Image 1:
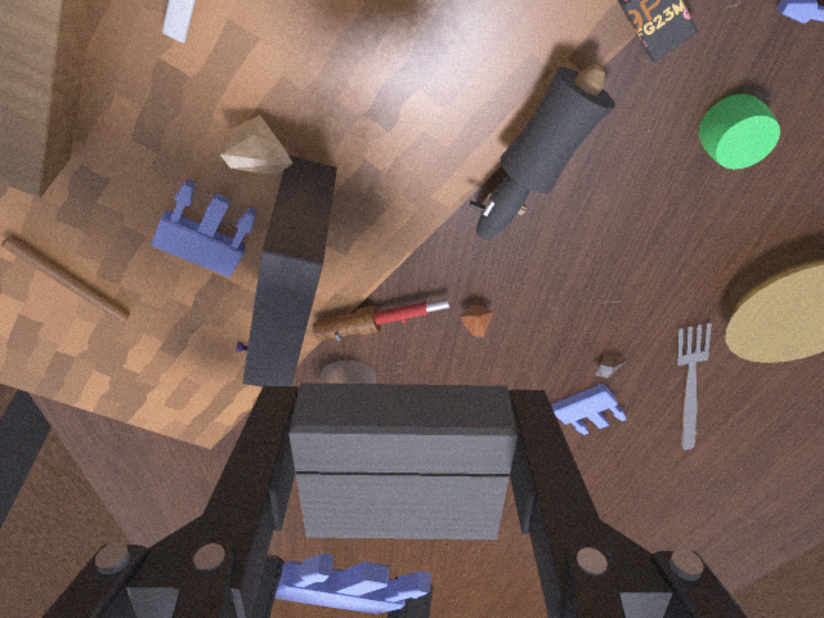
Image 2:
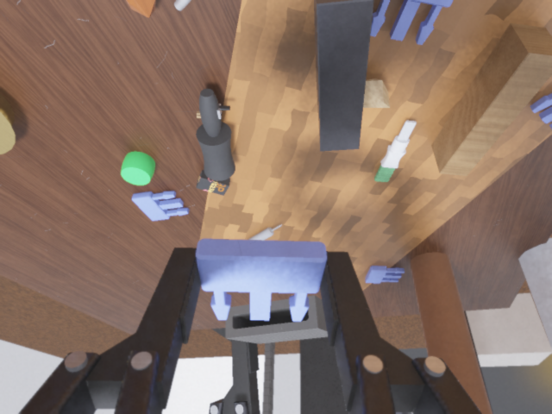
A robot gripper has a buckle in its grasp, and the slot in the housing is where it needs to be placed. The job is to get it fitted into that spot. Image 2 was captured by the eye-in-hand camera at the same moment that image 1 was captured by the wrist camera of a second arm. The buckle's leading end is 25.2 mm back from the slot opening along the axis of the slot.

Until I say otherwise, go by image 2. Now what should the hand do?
Swing the buckle's tail end 26° toward the bottom of the picture and 18° further from the camera, pivoting on its leading end. Move the buckle 7.3 mm further from the camera. Then guide it straight in.
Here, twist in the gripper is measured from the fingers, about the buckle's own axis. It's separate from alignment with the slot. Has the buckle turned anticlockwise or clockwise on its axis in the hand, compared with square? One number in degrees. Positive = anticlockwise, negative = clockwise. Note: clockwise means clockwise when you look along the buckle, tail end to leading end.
0
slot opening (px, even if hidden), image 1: (402,512)
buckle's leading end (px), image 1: (376,573)
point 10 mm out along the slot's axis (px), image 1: (401,534)
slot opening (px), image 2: (269,317)
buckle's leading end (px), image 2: (259,314)
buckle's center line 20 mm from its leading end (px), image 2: (260,288)
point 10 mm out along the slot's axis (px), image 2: (260,314)
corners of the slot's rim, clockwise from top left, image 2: (232,314), (307,304), (309,320), (232,329)
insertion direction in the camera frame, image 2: [0.38, 0.38, 0.84]
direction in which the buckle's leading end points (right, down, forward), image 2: [-0.05, 0.69, 0.72]
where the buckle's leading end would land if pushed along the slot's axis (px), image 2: (282,321)
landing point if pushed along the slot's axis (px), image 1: (375,521)
